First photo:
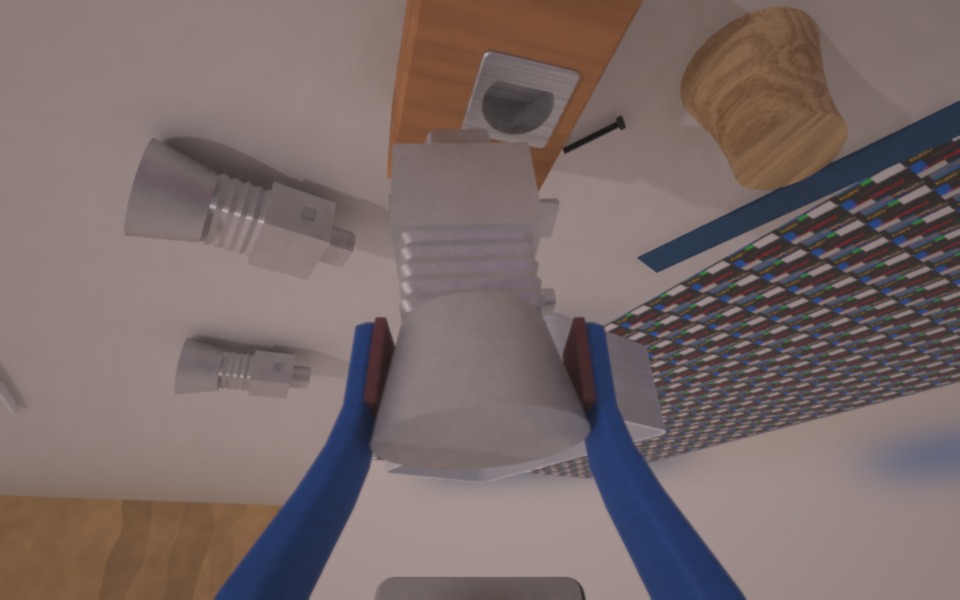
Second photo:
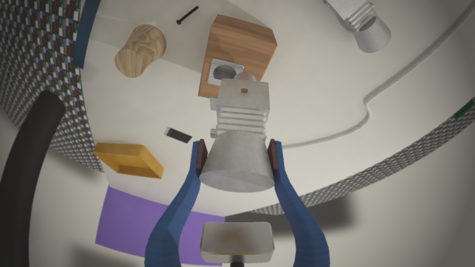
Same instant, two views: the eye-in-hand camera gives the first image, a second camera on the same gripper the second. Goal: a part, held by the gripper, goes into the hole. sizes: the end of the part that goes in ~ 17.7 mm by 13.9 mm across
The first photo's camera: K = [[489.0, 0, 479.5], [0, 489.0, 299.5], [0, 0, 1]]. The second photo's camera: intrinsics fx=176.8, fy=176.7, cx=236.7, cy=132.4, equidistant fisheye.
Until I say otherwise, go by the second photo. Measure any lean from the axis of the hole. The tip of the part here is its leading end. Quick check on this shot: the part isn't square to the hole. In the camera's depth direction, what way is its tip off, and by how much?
Toward the camera, 2.7°
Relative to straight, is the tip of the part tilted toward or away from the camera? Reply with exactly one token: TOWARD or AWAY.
TOWARD
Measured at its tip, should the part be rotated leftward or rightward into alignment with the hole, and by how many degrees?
Leftward, 1.8°
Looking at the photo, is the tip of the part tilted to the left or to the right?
To the right.
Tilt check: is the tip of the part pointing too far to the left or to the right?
right
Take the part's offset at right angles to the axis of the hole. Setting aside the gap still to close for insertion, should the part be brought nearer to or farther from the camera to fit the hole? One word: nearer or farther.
farther
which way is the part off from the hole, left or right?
right
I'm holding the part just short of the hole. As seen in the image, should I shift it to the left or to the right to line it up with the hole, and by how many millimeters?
To the left, 16.8 mm
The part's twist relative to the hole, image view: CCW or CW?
CCW
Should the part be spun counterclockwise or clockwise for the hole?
Clockwise
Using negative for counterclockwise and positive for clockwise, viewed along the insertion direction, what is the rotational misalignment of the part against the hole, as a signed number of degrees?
-13.0°
